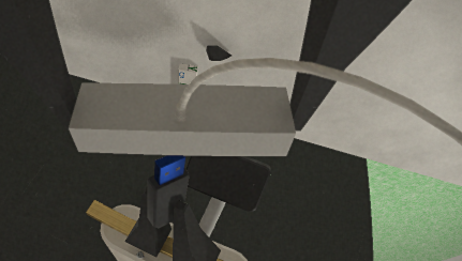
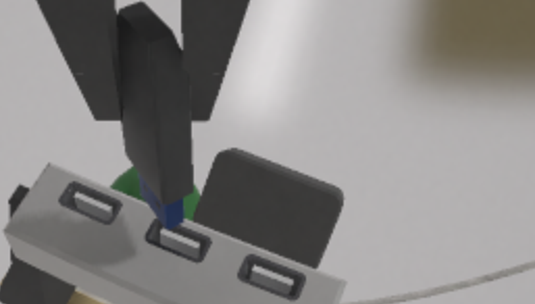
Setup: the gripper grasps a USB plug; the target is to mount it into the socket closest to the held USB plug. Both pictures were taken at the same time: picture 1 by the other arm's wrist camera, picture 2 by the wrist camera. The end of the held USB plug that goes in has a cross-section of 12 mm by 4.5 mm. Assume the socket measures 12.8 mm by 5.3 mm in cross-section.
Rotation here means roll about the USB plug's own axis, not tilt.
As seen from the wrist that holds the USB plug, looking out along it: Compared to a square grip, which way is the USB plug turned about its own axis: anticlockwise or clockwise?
Anticlockwise
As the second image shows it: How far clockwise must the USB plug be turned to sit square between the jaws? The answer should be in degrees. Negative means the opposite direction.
31
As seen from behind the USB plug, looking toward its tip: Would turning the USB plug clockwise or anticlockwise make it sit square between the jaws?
Clockwise
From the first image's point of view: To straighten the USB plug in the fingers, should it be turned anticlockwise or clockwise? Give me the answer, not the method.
Anticlockwise
